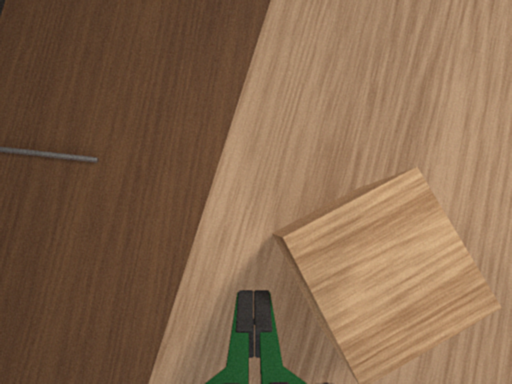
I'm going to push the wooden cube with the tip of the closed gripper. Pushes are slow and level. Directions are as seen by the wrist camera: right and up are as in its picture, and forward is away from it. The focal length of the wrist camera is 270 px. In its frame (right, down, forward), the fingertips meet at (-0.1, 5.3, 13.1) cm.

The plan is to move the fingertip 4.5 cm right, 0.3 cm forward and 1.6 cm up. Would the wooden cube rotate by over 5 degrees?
No

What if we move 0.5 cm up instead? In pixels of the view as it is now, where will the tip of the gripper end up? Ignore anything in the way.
(253, 292)

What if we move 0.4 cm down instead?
(253, 310)

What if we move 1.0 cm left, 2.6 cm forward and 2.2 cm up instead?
(237, 245)

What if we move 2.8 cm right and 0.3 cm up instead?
(312, 296)
